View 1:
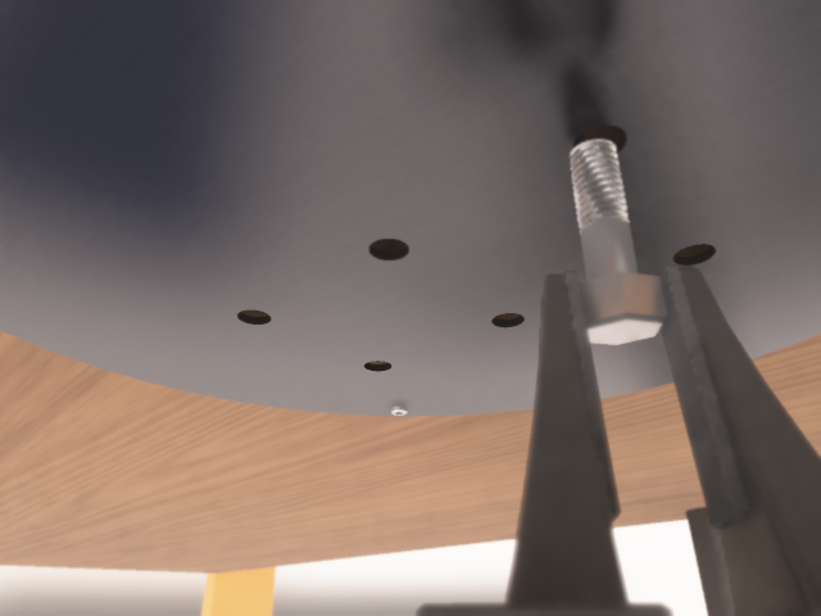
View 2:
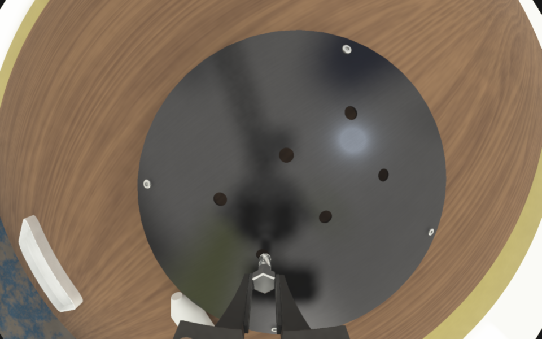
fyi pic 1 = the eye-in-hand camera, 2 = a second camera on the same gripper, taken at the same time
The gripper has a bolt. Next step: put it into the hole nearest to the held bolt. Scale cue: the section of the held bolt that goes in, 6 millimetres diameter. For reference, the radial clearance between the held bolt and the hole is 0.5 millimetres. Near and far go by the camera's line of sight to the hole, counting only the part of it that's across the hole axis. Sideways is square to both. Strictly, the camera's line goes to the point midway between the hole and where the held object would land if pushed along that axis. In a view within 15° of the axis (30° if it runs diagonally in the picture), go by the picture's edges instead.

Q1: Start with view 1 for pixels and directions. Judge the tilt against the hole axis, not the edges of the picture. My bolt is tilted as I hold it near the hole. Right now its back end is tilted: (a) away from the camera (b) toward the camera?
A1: a
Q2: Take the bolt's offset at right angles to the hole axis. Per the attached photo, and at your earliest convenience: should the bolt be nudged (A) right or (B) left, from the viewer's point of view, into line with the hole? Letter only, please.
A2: A
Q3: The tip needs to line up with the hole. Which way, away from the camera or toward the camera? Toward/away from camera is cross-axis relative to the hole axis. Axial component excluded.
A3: away
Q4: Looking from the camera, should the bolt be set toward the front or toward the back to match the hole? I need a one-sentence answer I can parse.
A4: It should be set toward the back.
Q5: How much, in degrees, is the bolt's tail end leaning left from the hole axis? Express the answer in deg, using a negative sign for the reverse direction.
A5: 2
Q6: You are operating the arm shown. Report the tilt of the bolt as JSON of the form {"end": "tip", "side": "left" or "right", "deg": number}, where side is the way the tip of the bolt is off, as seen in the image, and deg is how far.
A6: {"end": "tip", "side": "right", "deg": 2}
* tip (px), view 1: (592, 151)
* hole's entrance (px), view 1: (599, 144)
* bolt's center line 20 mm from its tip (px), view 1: (614, 293)
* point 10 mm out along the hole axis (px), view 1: (612, 204)
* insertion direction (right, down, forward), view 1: [-0.01, -0.89, 0.46]
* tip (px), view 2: (265, 258)
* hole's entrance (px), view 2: (262, 254)
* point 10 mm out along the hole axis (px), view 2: (261, 265)
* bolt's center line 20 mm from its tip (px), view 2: (264, 278)
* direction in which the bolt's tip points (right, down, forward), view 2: [0.00, -0.03, 1.00]
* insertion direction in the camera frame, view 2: [0.00, -0.14, 0.99]
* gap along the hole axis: 2.0 mm
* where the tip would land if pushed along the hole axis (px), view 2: (265, 256)
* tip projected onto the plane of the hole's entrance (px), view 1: (589, 140)
